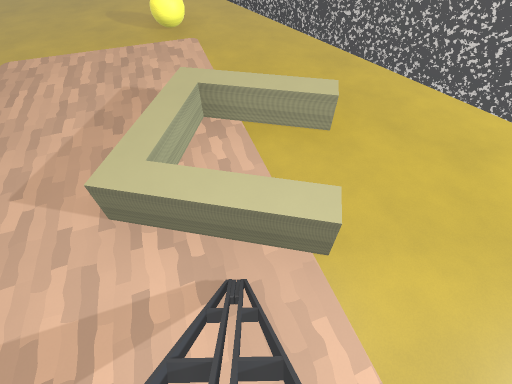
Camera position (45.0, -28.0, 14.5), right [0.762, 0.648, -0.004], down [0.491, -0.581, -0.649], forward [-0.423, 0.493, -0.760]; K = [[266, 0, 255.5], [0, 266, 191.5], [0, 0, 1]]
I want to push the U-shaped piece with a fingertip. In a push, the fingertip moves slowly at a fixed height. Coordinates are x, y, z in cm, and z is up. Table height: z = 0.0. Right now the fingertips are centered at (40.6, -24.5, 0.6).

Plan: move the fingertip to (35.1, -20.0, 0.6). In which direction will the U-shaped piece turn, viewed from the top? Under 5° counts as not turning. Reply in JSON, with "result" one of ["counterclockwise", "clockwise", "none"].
{"result": "none"}

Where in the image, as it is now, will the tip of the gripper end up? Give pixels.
(223, 184)

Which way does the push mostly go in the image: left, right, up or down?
up

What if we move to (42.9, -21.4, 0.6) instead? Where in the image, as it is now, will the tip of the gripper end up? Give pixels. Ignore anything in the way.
(304, 266)

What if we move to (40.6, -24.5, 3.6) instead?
(232, 256)
